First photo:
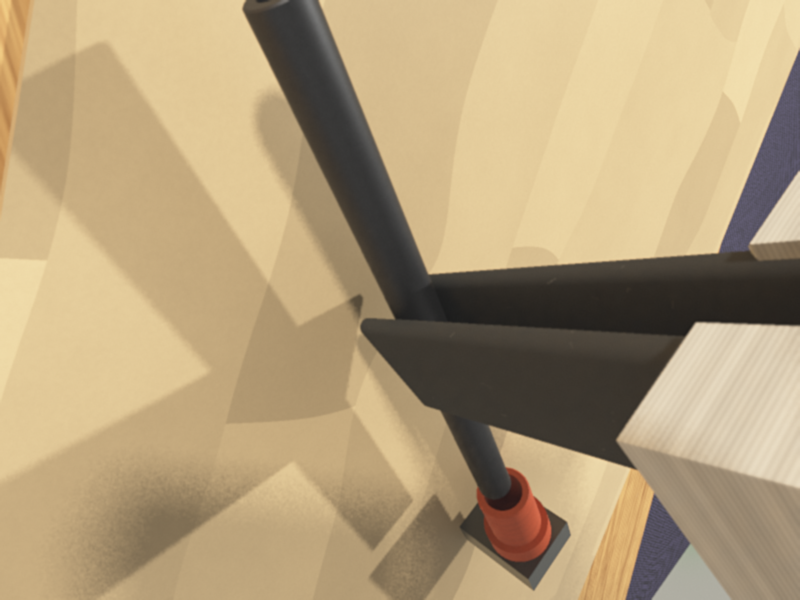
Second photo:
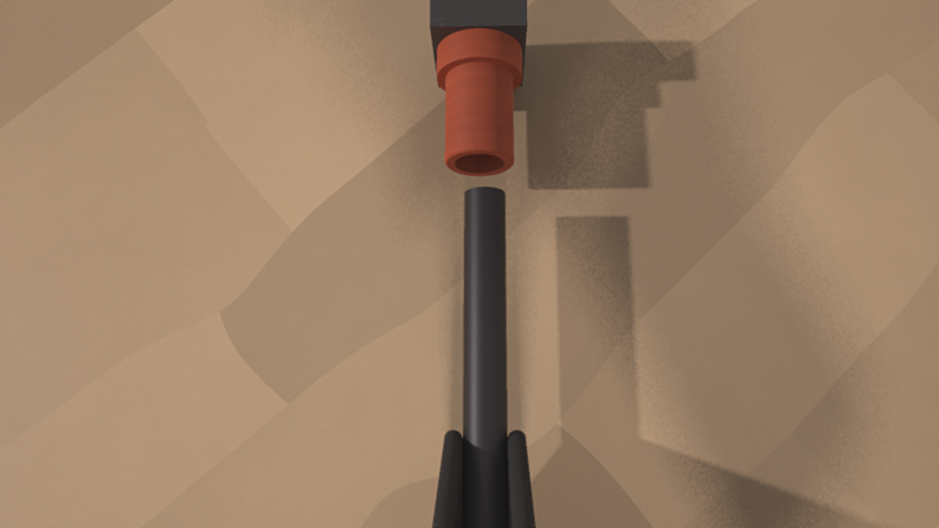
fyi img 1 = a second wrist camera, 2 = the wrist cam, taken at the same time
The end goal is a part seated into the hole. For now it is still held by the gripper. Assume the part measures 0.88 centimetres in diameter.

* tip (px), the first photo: (494, 483)
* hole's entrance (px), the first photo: (502, 491)
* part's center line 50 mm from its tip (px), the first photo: (446, 376)
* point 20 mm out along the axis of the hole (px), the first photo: (487, 457)
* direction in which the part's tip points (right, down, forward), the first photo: [0.31, 0.66, 0.69]
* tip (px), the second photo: (484, 193)
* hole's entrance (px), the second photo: (479, 164)
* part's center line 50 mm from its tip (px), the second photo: (485, 436)
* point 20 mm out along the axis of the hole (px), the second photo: (479, 253)
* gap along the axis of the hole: 0.0067 m
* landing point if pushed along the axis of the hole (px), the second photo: (484, 164)
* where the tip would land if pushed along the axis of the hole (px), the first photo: (499, 494)

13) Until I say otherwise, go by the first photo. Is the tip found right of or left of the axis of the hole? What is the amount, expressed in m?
left, 0.0012 m

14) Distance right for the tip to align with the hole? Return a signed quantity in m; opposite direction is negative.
+0.0012
